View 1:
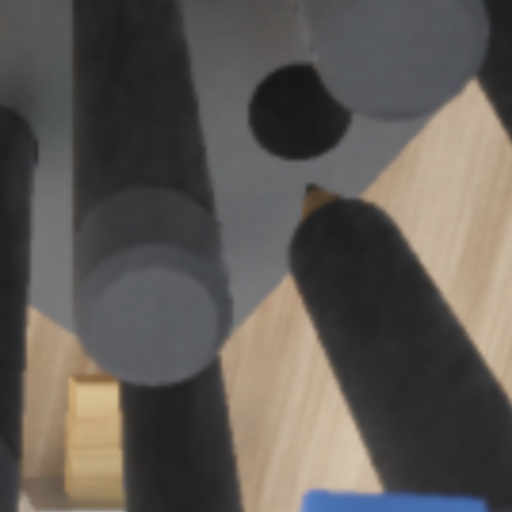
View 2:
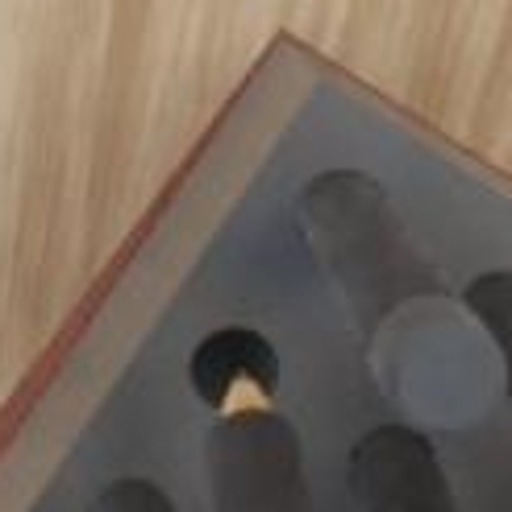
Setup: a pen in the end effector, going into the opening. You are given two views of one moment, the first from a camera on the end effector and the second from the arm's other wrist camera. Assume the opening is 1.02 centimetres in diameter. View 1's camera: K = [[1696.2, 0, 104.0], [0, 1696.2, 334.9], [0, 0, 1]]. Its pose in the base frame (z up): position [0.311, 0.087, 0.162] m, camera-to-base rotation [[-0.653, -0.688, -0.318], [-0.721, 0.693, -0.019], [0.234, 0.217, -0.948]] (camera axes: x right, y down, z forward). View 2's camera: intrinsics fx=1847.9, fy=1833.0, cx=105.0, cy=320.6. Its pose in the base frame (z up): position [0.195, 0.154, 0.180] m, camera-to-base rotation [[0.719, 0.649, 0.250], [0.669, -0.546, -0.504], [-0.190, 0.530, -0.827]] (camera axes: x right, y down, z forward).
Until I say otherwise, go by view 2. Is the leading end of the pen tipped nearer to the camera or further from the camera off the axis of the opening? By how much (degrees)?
7.3° nearer
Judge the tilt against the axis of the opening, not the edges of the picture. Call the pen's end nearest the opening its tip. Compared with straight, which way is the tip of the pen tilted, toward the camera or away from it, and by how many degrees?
Toward the camera, 7.3°
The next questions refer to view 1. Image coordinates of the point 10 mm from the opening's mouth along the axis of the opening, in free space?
(313, 153)
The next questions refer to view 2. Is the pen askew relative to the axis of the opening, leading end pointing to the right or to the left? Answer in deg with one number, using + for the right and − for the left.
2.6
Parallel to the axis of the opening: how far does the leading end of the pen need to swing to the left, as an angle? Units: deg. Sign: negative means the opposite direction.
2.6
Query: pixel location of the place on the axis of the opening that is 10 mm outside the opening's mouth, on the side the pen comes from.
(240, 395)
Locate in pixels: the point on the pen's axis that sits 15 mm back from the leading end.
(249, 435)
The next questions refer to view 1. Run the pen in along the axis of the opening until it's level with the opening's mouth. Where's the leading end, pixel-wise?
(296, 139)
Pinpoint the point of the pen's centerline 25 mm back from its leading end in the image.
(360, 282)
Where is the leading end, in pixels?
(311, 188)
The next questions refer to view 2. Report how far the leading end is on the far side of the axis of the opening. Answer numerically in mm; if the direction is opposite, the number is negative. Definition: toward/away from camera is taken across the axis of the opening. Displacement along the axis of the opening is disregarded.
-2.8
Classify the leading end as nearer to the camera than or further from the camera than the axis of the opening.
Nearer
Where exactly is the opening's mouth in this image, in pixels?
(234, 369)
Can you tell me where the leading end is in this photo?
(241, 374)
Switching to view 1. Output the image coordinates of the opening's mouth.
(300, 112)
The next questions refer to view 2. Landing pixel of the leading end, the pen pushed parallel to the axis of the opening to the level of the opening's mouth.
(234, 346)
